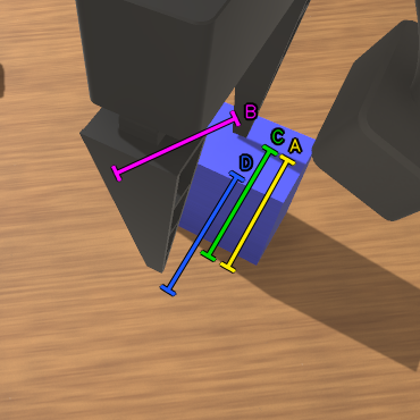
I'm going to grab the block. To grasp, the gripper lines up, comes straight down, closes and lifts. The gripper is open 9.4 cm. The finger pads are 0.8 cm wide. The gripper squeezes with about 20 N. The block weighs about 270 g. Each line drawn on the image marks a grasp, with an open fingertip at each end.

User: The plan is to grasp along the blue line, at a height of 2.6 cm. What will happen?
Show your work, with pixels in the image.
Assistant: Open fingertips: (167, 290) and (236, 176)
Way in: a finger hits the block at (258, 127).
Answer: A finger hits the block on the way in.
